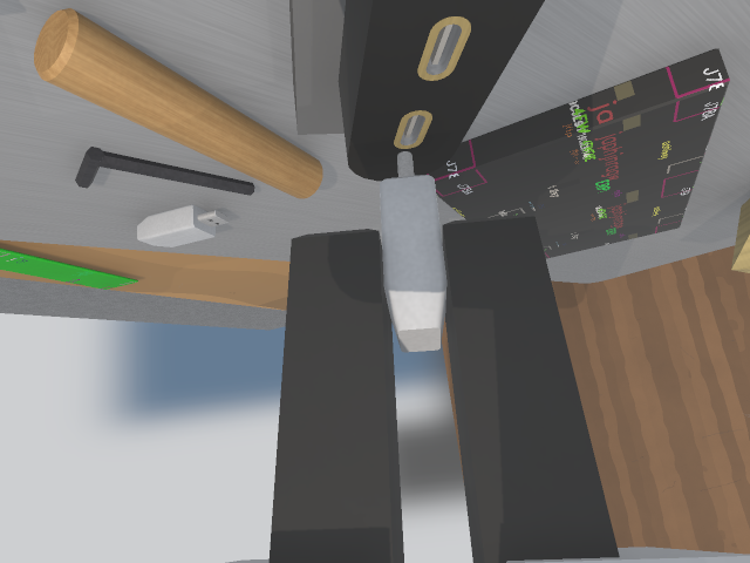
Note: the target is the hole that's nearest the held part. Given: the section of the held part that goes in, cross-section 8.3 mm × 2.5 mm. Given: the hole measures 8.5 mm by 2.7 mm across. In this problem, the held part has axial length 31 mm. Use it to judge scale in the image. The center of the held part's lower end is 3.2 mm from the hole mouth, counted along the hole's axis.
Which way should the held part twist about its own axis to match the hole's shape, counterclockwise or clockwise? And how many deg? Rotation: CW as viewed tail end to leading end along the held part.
clockwise, 14°
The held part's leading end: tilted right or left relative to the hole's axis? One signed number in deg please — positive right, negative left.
3
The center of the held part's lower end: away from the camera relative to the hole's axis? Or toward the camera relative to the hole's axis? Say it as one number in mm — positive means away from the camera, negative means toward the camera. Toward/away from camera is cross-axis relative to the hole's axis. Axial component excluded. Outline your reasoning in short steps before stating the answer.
Leading end at (405, 167), hole at (412, 130)
Gap along the axis ≈ 3.2 mm
Pushed straight in, it lands at (403, 150)
Its miss has a component of 17.7 px away from the camera
Scale that way ≈ 3.14 px/mm
Offset = 17.7 / 3.14 = 5.6 mm
Answer: 5.6
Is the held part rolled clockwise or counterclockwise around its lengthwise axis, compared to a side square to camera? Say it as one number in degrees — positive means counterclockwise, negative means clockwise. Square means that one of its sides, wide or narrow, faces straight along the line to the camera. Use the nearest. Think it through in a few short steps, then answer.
Across its leading end, its midline runs from (398, 168) to (413, 167)
Square to the camera, that would run from (398, 168) to (413, 167)
So it's rolled about 0°
Answer: 0
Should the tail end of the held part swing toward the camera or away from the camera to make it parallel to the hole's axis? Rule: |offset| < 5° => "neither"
away
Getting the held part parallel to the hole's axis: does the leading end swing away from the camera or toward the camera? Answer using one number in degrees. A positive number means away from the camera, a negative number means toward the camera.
-16
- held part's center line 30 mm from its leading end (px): (419, 334)
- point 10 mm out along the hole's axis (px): (421, 188)
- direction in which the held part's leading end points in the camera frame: [-0.03, -0.87, 0.49]
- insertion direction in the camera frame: [-0.12, -0.96, 0.25]
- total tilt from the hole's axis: 16°
